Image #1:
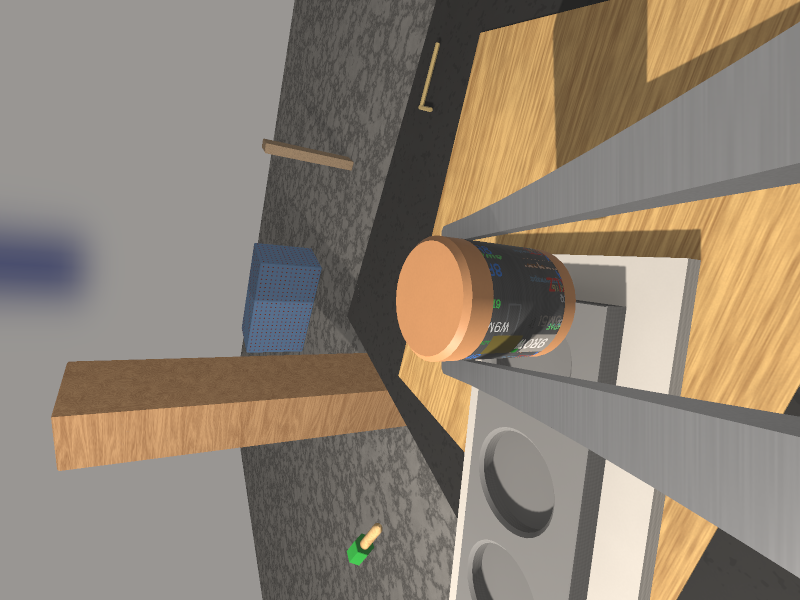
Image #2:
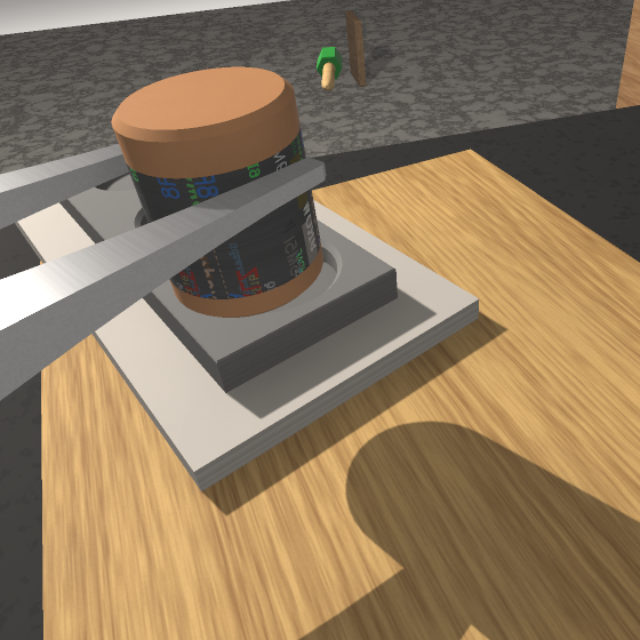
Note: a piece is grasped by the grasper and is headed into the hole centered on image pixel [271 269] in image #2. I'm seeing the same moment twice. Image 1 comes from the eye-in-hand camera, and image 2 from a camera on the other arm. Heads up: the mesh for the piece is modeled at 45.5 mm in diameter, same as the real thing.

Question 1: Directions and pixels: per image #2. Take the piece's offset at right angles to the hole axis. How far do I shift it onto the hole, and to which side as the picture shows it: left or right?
7 mm to the right
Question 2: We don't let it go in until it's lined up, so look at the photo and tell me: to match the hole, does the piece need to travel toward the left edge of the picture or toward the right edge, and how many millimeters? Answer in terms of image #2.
Toward the right edge, 7 mm
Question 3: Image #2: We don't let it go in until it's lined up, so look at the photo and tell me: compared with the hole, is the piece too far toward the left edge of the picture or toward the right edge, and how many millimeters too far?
Toward the left edge, 7 mm
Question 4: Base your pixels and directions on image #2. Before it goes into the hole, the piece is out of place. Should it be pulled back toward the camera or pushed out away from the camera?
Pushed out
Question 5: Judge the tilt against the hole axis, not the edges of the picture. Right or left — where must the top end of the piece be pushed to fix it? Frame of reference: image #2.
It must be pushed to the right.
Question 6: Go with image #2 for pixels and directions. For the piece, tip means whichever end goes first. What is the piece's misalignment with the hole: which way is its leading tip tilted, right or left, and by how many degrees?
Right, 2 degrees
